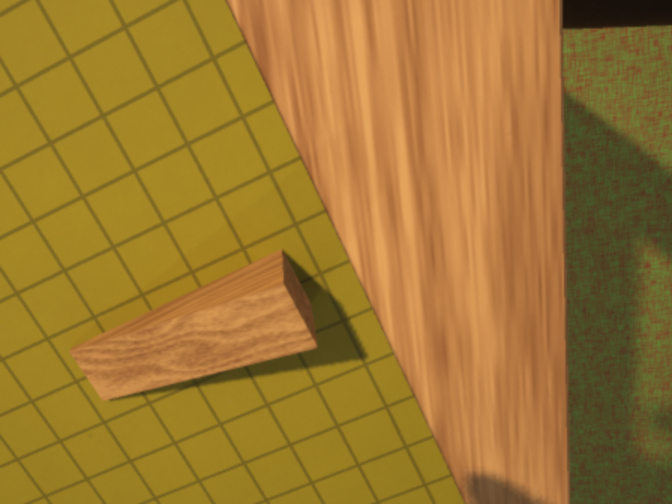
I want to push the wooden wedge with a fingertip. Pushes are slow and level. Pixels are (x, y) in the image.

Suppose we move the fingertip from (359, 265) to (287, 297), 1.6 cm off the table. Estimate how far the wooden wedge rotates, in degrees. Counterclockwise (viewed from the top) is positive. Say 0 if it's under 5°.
0
